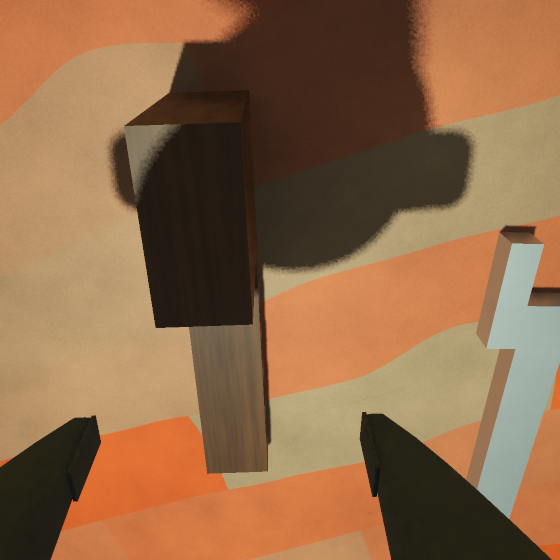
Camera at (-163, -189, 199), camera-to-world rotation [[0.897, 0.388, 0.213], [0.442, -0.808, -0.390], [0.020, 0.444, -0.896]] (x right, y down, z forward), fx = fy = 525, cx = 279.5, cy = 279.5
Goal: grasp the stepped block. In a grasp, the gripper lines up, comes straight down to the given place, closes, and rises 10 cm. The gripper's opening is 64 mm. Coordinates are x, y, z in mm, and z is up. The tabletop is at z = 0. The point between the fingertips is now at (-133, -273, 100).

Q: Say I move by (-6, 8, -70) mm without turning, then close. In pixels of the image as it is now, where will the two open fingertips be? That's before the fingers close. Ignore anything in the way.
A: (145, 268) and (325, 267)

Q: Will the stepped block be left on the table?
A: No

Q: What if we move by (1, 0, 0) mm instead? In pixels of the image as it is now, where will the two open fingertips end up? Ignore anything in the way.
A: (102, 429) and (364, 426)

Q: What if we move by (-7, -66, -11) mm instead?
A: (20, 546) and (228, 542)
